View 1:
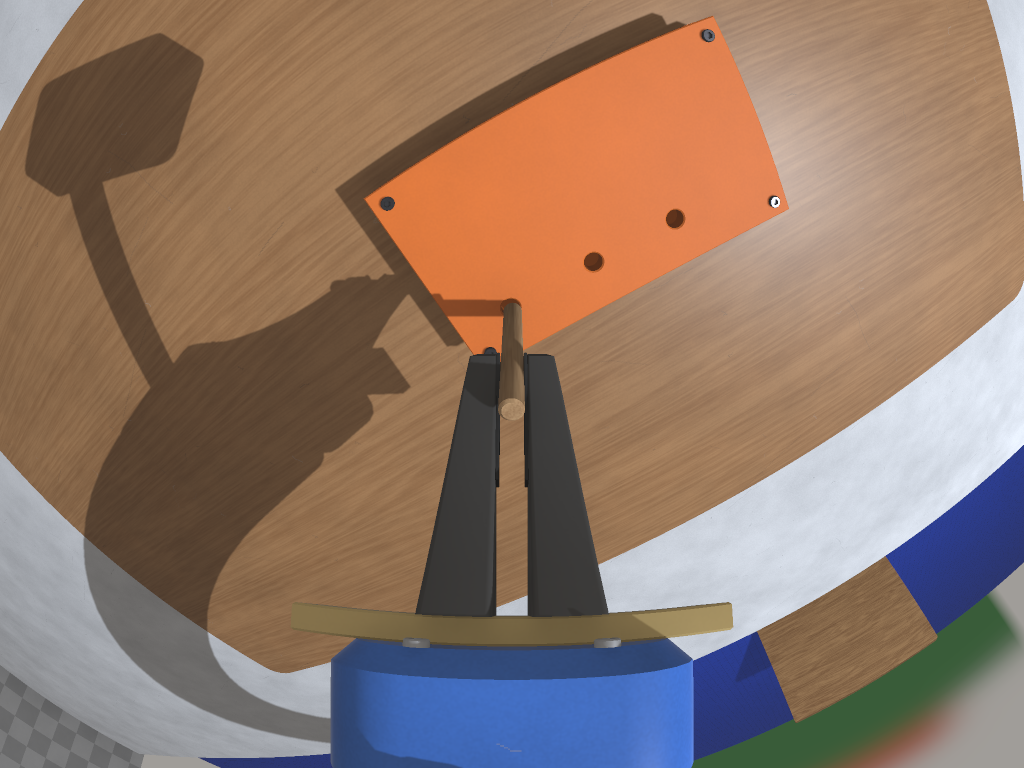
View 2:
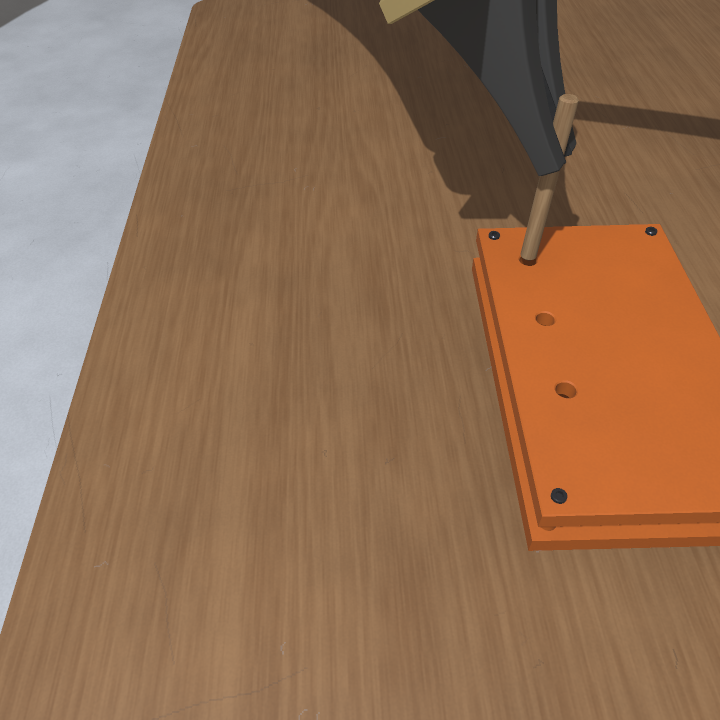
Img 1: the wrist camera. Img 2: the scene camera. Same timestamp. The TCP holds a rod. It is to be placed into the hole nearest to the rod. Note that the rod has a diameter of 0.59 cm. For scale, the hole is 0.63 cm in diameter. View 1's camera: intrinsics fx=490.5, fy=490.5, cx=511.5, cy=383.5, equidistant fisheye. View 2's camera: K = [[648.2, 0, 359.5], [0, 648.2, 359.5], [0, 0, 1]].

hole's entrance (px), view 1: (510, 307)
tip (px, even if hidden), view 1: (512, 310)
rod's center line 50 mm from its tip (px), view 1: (511, 389)
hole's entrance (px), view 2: (528, 259)
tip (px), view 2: (528, 256)
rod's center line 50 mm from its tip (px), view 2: (561, 126)
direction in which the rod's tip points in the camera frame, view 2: [-0.03, 0.71, 0.71]
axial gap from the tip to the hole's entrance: 1.6 mm
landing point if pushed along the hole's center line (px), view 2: (527, 260)
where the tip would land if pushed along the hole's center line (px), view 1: (512, 308)
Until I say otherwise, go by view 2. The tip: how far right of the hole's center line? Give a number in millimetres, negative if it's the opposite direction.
-0.3
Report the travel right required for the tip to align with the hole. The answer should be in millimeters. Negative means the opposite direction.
0.3
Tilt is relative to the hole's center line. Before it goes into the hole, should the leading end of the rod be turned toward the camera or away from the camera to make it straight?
away
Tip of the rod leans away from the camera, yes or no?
No
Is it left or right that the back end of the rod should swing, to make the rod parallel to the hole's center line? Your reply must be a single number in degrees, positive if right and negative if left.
-1
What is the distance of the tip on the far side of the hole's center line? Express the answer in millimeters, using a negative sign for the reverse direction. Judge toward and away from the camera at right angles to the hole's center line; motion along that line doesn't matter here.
-0.5
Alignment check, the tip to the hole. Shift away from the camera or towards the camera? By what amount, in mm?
away, 0.5 mm
